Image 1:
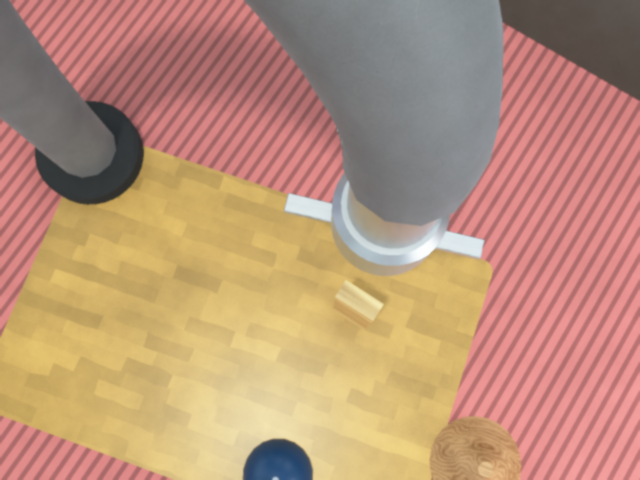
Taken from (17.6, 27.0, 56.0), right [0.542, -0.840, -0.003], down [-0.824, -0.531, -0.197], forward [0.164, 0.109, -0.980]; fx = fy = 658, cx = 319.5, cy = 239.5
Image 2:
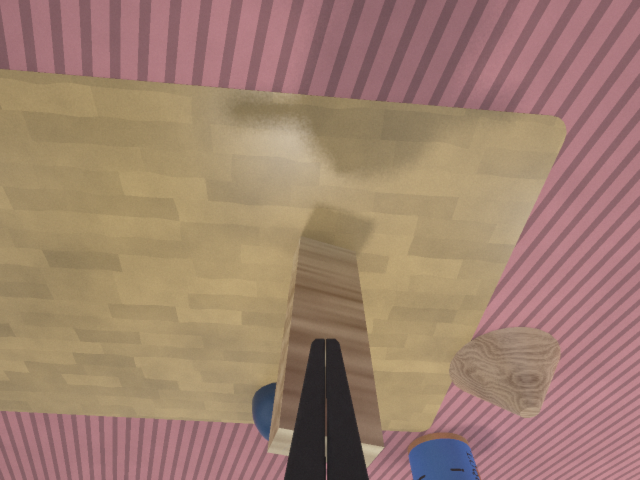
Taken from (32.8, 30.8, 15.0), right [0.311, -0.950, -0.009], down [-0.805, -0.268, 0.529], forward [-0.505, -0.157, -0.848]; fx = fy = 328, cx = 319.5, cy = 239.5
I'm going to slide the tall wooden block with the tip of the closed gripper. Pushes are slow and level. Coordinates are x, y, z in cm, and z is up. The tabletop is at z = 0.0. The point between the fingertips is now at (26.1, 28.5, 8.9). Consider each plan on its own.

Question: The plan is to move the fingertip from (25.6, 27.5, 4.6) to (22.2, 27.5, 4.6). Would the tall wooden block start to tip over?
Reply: Yes.

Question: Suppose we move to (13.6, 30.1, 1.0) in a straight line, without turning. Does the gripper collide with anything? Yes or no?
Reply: Yes

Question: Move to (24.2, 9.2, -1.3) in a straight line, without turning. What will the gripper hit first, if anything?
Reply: The table
